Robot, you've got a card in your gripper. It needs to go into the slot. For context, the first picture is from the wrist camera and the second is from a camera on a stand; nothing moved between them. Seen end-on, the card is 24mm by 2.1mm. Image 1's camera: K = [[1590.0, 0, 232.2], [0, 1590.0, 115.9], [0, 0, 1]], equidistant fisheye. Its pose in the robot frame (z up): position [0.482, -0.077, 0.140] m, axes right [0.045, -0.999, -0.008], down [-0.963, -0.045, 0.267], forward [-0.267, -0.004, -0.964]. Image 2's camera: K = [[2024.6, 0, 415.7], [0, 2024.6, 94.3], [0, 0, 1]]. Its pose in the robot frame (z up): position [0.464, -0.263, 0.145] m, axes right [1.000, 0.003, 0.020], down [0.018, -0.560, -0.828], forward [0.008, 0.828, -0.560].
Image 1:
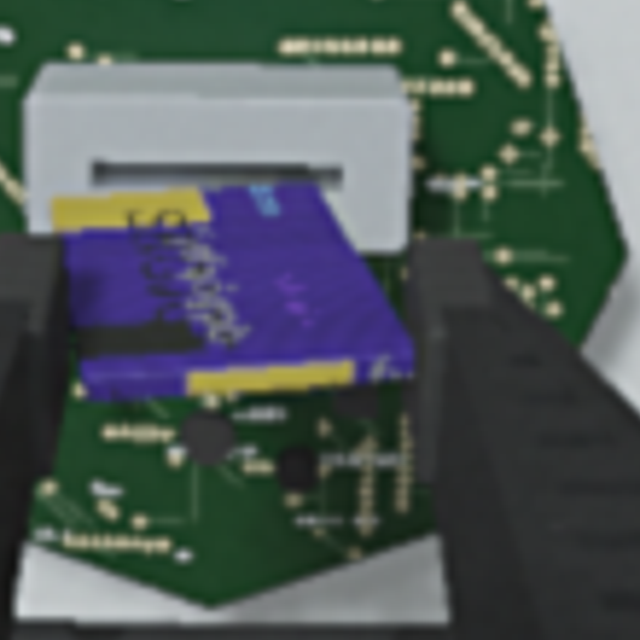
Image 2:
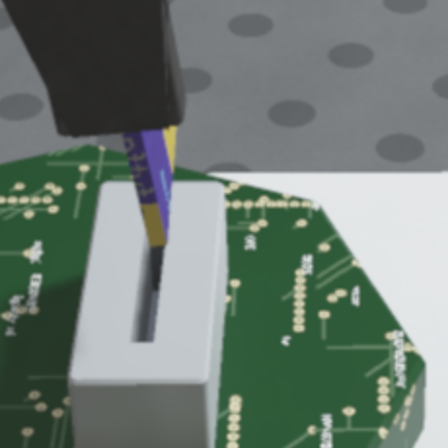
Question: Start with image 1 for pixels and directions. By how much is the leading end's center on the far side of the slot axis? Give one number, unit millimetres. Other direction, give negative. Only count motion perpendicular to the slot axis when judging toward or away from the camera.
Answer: -2
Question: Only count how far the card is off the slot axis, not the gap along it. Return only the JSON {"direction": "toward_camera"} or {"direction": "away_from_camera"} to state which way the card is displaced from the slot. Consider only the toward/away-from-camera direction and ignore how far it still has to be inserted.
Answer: {"direction": "toward_camera"}
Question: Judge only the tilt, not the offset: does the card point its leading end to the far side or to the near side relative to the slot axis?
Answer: Near side
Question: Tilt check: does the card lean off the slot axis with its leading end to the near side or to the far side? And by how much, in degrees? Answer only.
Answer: 4° to the near side
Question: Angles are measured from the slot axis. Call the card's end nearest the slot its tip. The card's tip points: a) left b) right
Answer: a
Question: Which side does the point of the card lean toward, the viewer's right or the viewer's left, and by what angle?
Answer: The viewer's left, 11°
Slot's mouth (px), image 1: x=217, y=176
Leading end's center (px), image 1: x=184, y=199
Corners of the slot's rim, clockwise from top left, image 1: x=91, y=161, x=344, y=164, x=343, y=191, x=91, y=188
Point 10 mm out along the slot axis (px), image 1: x=215, y=209
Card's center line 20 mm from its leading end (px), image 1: x=223, y=302
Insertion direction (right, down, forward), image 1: [0.01, -0.27, 0.96]
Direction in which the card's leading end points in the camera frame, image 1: [-0.18, -0.35, 0.92]
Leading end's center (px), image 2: x=164, y=168
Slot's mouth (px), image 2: x=150, y=274
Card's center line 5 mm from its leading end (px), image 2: x=157, y=138
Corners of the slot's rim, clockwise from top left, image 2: x=147, y=211, x=169, y=211, x=154, y=343, x=129, y=343
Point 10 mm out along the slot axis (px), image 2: x=145, y=207
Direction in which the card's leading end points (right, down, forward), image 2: [0.07, 0.70, 0.71]
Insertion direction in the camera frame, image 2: [-0.02, 0.83, 0.56]
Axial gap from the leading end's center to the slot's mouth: 14 mm
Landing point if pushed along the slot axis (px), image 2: x=170, y=259
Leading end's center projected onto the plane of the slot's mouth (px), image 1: x=189, y=155
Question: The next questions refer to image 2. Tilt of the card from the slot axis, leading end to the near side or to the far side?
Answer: Far side
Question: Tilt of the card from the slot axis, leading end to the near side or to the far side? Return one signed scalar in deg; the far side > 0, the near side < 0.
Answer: +10
